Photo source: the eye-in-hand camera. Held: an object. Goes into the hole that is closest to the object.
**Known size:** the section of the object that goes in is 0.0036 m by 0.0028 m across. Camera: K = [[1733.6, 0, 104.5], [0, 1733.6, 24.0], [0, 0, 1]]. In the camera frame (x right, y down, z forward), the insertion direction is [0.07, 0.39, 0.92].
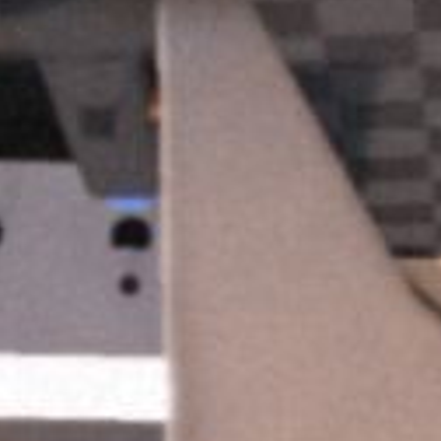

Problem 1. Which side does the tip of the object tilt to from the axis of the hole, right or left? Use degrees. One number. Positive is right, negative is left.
1

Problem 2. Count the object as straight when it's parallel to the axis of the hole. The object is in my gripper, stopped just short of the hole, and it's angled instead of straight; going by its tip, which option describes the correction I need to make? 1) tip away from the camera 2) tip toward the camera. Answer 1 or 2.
2

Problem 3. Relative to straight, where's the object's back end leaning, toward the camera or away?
It's leaning toward the camera.

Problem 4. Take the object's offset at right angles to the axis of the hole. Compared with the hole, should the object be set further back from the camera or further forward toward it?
Further back

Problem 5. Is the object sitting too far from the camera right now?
No

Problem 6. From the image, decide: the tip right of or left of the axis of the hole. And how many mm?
1 mm right
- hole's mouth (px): [131, 236]
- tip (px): [131, 194]
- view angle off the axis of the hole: 17°
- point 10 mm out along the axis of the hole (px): [124, 204]
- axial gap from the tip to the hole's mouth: 23 mm
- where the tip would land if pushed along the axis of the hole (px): [145, 269]
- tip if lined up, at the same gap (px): [115, 157]
